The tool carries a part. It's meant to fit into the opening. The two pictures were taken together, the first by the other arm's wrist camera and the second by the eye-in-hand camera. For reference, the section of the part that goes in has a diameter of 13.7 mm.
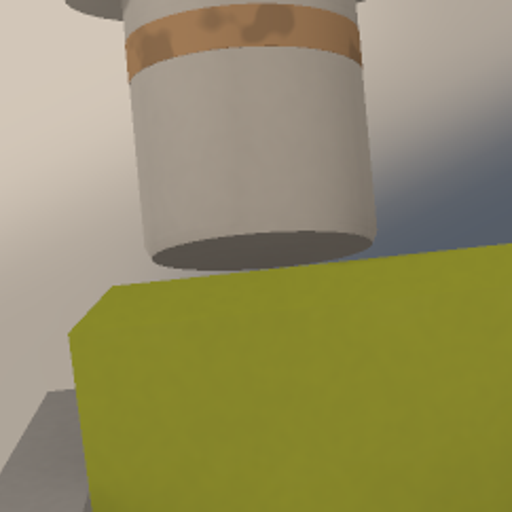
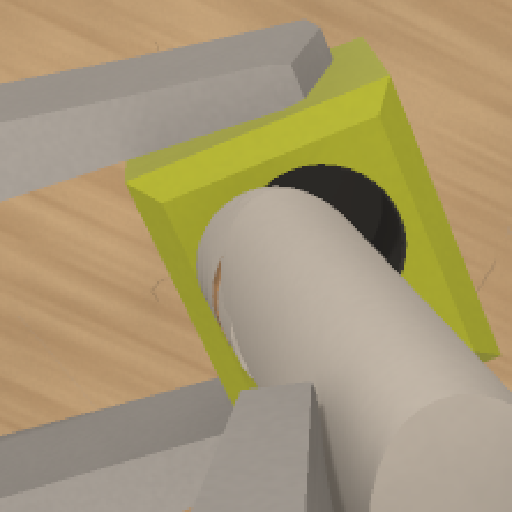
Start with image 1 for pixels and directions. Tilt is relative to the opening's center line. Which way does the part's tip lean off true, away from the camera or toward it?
Toward
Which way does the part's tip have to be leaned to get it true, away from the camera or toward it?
Away
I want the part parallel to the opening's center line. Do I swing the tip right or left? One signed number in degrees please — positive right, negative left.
2
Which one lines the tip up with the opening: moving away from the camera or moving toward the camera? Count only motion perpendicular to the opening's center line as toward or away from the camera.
away
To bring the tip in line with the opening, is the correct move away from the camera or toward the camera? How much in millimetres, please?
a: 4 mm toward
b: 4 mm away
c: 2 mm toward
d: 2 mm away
b
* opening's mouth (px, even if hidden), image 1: [281, 275]
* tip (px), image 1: [263, 252]
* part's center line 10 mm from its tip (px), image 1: [247, 83]
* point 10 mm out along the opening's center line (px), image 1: [262, 111]
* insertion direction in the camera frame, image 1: [0.11, 0.99, 0.11]
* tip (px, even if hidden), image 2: [274, 261]
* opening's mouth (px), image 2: [323, 247]
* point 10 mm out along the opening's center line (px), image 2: [334, 279]
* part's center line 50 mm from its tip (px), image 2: [419, 460]
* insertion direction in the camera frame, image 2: [-0.23, -0.40, 0.89]
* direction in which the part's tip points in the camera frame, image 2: [-0.34, -0.37, 0.86]
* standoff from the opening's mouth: 1 mm
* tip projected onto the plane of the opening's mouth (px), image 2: [273, 257]
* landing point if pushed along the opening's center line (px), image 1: [265, 274]
